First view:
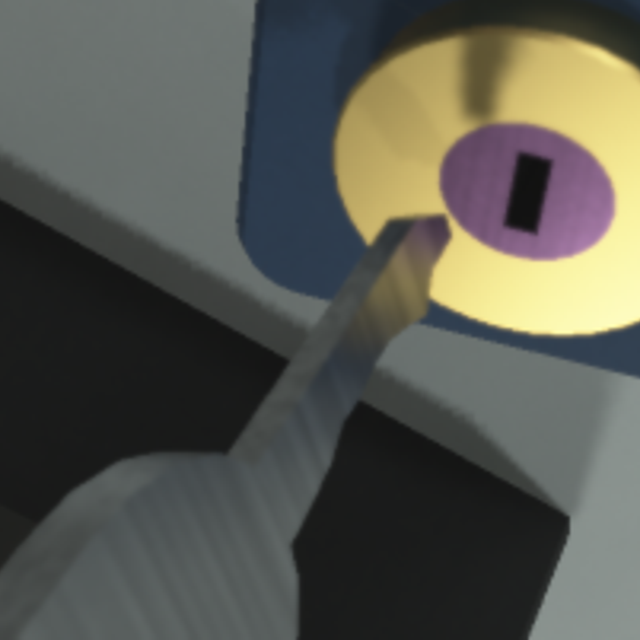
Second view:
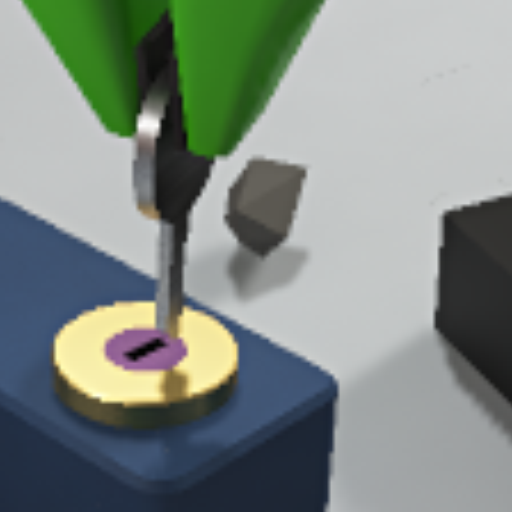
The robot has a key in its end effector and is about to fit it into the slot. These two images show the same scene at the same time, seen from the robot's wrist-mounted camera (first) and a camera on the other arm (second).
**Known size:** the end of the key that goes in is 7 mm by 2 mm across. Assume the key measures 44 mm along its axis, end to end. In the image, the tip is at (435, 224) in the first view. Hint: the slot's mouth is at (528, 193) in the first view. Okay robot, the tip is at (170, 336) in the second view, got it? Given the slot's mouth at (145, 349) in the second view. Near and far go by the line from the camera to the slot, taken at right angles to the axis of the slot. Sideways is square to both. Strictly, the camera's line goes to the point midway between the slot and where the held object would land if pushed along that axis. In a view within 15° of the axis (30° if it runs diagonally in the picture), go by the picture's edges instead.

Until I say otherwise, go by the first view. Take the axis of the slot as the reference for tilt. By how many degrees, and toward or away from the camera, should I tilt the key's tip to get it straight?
2 degrees, away from the camera.

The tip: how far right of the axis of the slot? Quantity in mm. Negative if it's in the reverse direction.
-4.4

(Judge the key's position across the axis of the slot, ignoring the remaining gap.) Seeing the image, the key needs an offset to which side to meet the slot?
The right

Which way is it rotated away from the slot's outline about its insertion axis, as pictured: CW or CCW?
CCW

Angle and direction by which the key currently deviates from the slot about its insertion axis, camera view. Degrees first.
20° counterclockwise
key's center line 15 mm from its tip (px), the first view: (318, 410)
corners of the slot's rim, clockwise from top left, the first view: (518, 149), (553, 159), (537, 235), (502, 226)
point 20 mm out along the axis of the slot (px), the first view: (395, 428)
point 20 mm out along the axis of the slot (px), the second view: (146, 236)
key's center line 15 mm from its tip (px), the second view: (174, 250)
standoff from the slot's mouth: 4.3 mm
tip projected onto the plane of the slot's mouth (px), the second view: (170, 360)
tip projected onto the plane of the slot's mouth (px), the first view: (462, 182)
